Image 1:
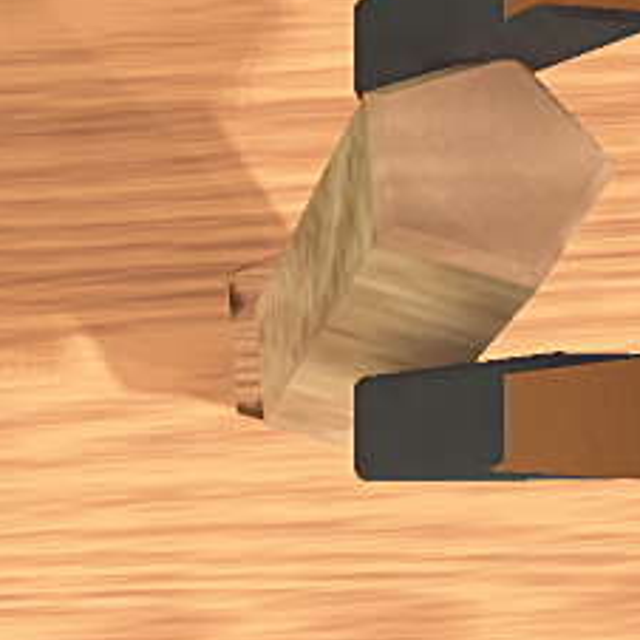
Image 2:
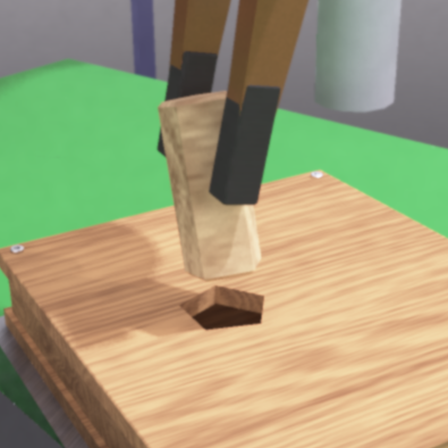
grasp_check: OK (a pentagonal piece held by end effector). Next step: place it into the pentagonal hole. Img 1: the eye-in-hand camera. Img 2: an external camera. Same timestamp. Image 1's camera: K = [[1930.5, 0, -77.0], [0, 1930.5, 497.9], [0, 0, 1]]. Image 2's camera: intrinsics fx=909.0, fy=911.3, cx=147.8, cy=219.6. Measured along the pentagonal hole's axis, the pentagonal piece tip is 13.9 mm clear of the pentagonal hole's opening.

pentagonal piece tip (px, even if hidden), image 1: (344, 367)
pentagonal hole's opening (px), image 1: (327, 337)
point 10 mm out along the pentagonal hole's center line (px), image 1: (351, 330)
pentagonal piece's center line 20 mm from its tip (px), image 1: (395, 293)
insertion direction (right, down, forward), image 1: [-0.05, 0.00, 1.00]
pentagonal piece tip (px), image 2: (225, 271)
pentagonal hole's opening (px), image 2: (224, 307)
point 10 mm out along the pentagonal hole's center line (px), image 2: (224, 276)
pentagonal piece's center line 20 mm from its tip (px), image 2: (213, 199)
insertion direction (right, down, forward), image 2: [0.05, 0.90, 0.42]
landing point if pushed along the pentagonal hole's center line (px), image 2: (225, 316)
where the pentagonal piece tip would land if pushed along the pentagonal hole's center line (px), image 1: (310, 376)
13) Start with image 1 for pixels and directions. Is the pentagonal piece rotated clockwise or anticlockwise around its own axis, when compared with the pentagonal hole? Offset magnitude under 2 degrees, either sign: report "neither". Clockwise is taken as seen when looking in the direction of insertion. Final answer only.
clockwise
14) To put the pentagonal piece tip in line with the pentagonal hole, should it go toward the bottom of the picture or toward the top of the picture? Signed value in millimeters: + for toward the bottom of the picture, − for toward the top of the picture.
-4
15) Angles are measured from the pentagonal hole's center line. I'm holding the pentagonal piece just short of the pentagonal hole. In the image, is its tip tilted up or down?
Down
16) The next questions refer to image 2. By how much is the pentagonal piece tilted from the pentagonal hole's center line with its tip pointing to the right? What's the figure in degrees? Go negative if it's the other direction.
8.1
